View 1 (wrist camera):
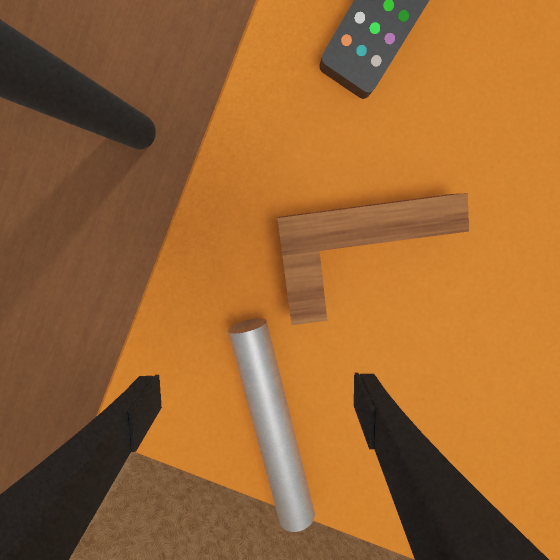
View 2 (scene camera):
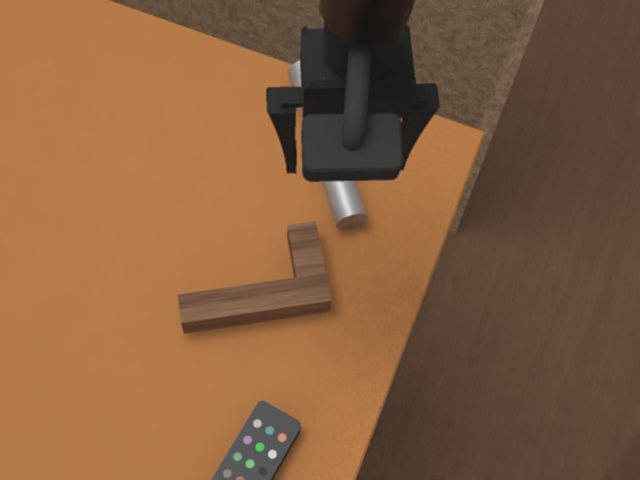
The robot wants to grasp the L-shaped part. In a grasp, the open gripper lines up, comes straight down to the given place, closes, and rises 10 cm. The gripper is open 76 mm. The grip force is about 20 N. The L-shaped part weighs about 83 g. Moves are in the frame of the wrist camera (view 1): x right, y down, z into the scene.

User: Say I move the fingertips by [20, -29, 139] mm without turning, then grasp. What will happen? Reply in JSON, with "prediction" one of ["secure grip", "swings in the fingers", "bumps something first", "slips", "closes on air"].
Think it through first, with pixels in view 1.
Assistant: Open fingertips: [244, 300] and [345, 298]
Their height above the table: 19 mm
Way in: clear.
The fingers overlap it by 9 mm from their tips.
Width at the pads: 26 mm
Once gripped, the pads press on it head-on.
Weight: about 83 g
Center of mass: [350, 241], 54 mm horizontally from the middle of where it's gripped
The pads can hold that.
Answer: {"prediction": "secure grip"}

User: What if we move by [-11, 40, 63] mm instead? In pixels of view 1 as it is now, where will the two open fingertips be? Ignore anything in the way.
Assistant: [176, 429] and [312, 428]

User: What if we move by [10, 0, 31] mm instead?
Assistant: [201, 372] and [362, 370]

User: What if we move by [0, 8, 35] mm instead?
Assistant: [182, 387] and [340, 385]

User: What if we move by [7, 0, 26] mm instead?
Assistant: [194, 374] and [358, 373]
